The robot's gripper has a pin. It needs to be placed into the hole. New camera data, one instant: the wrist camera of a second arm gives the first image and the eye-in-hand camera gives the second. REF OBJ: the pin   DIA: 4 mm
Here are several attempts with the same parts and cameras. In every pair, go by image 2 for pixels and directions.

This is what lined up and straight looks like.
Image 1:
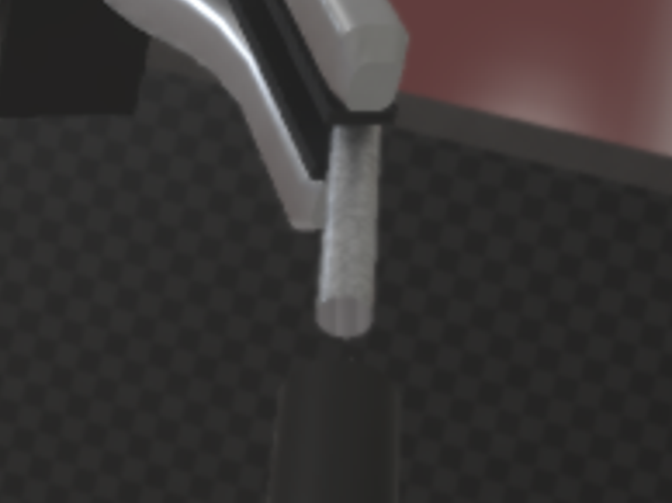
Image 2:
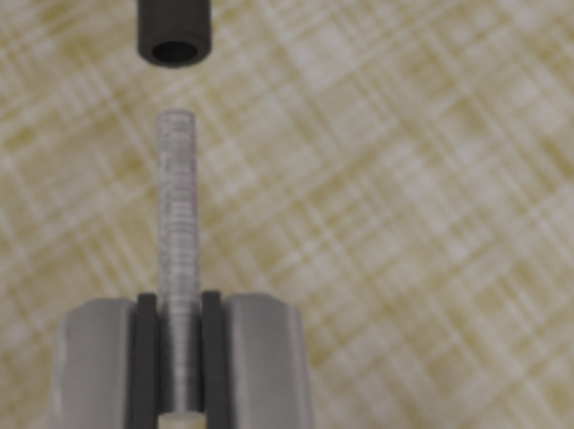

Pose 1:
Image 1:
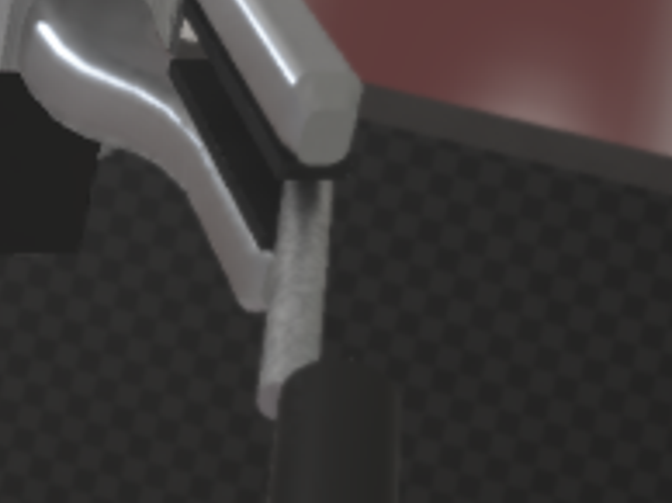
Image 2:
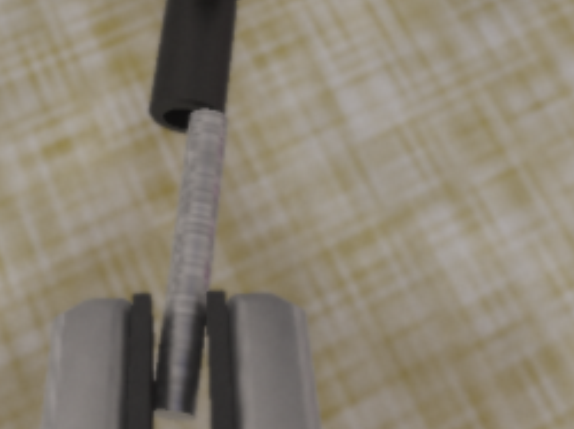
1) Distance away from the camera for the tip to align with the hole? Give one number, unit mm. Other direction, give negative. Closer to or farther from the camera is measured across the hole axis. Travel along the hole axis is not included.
+3.3
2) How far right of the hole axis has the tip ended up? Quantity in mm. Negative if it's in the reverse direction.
+2.3
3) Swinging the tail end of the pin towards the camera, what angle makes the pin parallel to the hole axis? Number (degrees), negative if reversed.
0
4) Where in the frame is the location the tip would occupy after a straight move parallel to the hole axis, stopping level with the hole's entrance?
(210, 108)
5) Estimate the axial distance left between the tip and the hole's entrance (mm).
1.1

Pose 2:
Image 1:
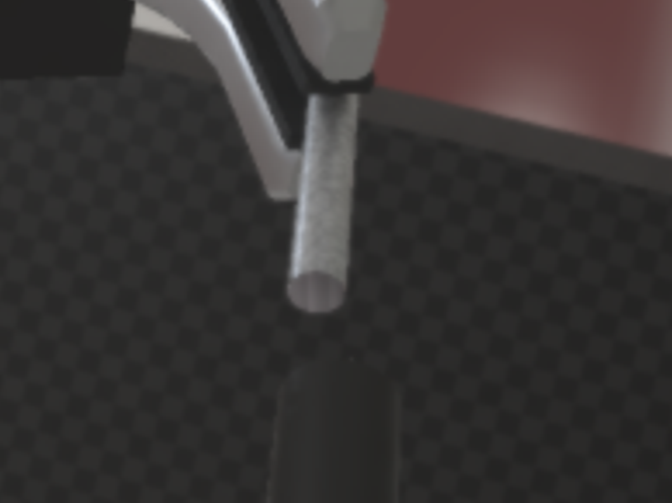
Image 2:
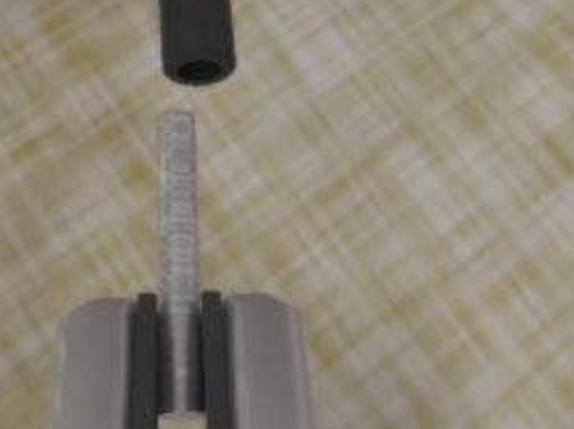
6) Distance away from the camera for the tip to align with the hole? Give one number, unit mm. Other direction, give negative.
+2.6
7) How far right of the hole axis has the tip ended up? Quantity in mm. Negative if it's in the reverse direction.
-2.8
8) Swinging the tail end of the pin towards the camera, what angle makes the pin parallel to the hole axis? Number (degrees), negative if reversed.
0
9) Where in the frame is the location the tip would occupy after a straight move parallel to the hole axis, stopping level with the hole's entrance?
(173, 61)
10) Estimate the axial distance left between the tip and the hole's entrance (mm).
6.5

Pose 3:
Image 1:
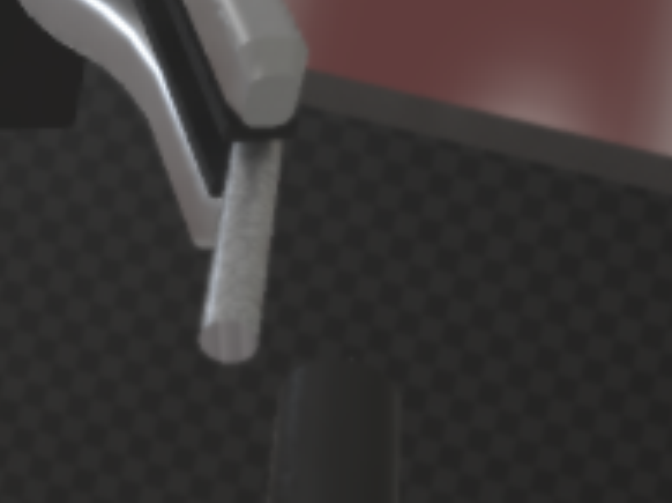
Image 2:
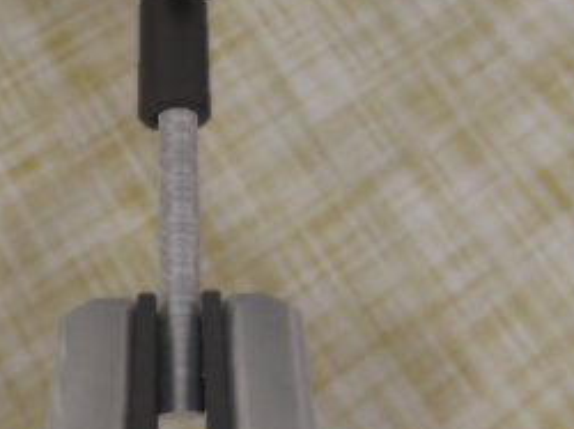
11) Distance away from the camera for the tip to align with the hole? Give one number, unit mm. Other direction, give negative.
+7.9
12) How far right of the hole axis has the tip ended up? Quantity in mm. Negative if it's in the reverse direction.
+0.3
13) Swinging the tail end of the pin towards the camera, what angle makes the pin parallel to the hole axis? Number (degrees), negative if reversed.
0
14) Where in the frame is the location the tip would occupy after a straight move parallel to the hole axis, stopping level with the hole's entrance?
(177, 86)
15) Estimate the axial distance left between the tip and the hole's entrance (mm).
3.5

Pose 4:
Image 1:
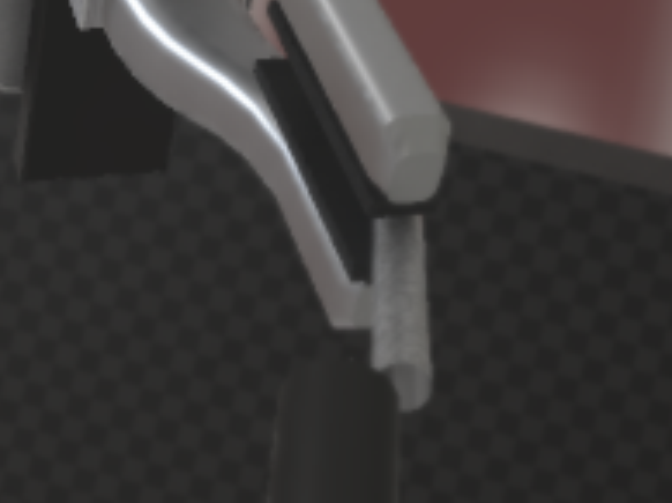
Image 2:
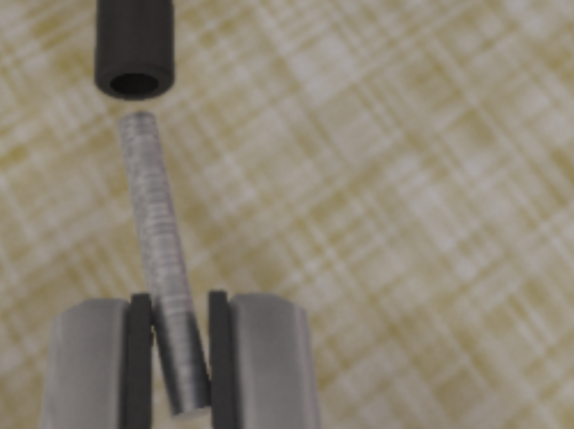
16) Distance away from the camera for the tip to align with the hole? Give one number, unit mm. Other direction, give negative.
-4.3
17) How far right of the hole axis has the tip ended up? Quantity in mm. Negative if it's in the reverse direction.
+0.2
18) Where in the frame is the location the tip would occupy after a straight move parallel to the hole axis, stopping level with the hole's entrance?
(136, 103)
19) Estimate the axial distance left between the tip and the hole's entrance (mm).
1.9
